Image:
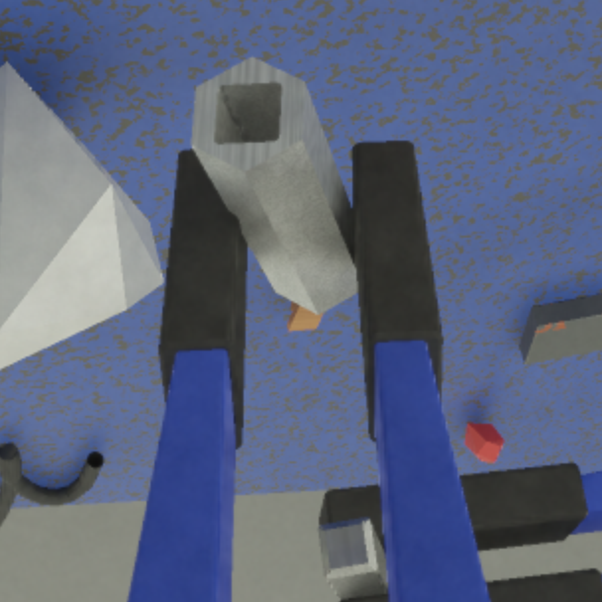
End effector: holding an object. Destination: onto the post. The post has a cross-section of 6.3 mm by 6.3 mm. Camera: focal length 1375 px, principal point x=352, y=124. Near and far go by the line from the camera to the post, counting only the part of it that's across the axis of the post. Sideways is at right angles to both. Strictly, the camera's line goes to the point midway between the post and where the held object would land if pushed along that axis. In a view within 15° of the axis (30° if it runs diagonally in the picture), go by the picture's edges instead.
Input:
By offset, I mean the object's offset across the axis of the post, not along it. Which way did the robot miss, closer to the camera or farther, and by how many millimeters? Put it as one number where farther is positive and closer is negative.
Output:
+33.3 mm
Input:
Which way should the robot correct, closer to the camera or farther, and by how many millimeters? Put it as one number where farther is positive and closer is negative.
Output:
-33.3 mm
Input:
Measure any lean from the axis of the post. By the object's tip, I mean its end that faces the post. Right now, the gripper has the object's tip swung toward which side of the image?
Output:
Right
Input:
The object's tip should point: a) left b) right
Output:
a
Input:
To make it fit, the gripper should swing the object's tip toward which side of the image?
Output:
Left
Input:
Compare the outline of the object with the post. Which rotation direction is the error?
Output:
Clockwise
